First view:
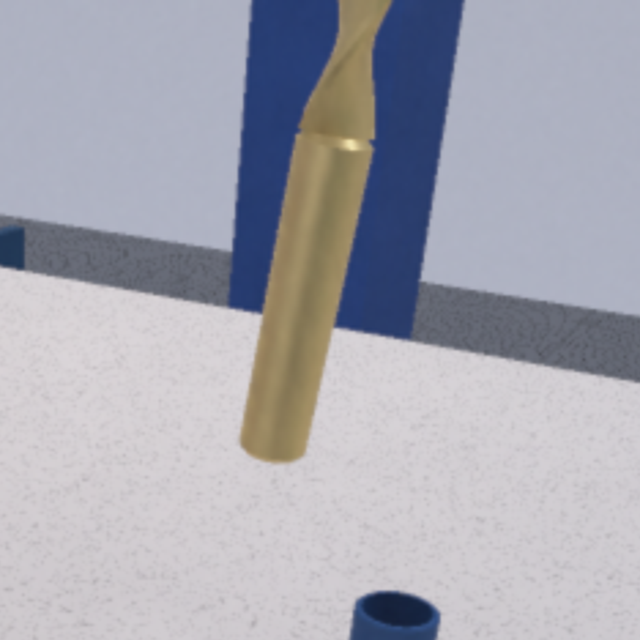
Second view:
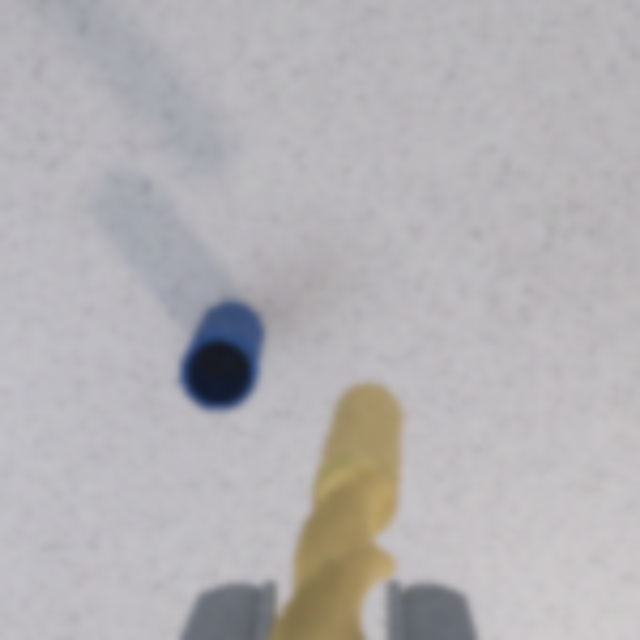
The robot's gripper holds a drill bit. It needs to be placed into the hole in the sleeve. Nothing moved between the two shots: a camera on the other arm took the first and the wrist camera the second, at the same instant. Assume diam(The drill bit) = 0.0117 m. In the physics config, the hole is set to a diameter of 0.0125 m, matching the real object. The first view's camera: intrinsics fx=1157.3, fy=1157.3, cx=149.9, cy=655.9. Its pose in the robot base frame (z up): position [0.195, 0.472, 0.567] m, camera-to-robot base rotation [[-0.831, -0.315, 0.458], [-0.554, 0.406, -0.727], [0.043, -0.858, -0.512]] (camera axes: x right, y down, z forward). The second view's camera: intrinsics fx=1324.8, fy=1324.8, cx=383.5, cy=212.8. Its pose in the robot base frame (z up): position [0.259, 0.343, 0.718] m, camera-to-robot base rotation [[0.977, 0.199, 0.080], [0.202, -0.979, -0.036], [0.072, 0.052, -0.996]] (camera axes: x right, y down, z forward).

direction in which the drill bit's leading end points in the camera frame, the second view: [0.02, -0.07, 1.00]
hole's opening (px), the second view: (218, 373)

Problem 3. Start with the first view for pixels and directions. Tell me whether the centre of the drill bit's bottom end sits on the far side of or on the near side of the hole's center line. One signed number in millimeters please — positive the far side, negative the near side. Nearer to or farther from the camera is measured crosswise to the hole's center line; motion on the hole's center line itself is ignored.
8.6

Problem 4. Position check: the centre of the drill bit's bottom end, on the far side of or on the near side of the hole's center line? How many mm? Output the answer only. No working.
8.6 mm to the far side
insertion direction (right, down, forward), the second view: [-0.07, -0.05, 1.00]
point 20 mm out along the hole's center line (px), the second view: (212, 393)
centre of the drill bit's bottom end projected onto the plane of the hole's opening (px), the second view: (361, 390)
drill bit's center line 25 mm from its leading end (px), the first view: (300, 308)
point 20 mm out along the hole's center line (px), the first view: (416, 503)
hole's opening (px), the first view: (397, 609)
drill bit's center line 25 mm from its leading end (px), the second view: (362, 451)

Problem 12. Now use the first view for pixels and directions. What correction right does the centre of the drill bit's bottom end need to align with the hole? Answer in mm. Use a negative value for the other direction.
25.2

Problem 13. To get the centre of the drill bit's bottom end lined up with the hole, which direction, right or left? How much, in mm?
25.2 mm right

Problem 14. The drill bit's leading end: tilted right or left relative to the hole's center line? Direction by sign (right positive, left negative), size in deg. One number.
-6

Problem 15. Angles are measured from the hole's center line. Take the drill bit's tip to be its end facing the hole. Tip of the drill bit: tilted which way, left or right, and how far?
6° to the left
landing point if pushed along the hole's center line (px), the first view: (258, 570)
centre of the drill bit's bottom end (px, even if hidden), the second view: (368, 415)
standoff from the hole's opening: 22.7 mm
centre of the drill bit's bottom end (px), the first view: (270, 452)

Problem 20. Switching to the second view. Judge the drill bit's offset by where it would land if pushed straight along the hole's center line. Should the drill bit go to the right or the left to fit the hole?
It should go to the left.
